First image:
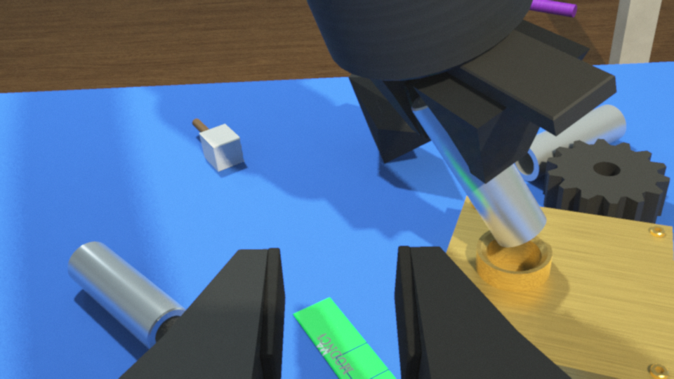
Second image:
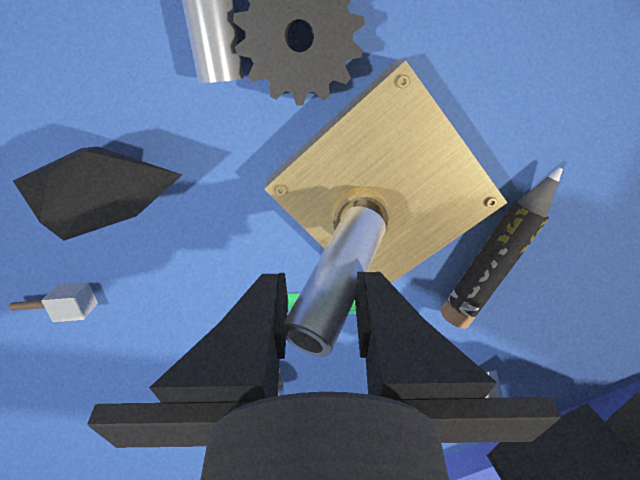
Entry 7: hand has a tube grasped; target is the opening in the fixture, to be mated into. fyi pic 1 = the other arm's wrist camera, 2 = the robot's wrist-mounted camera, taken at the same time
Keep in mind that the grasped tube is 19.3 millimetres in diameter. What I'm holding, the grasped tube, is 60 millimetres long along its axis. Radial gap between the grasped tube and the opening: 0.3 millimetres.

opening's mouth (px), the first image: (514, 249)
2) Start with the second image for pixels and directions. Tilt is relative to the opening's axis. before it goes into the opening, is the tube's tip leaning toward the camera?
yes
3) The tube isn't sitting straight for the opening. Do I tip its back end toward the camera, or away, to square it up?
Toward
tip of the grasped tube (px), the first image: (521, 229)
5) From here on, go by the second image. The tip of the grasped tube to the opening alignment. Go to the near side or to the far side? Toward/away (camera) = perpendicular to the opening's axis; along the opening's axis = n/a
far side
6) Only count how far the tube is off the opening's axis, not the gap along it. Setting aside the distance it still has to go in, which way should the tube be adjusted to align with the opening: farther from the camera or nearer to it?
Farther
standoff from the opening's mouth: 8 mm
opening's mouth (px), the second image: (362, 221)
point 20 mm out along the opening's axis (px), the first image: (518, 205)
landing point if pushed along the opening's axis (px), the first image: (519, 246)
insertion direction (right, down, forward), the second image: [-0.01, -0.46, 0.89]
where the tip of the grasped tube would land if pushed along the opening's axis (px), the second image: (362, 216)
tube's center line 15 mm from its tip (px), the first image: (501, 197)
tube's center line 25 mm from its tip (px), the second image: (343, 265)
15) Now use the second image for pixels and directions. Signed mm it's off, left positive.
-1 mm
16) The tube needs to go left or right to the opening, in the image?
Left
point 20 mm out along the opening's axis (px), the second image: (367, 241)
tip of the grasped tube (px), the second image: (364, 223)
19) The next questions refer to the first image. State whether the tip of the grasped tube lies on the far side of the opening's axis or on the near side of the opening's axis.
far side
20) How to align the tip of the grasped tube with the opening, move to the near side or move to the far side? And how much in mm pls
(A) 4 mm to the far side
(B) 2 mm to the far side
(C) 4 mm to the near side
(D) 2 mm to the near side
D
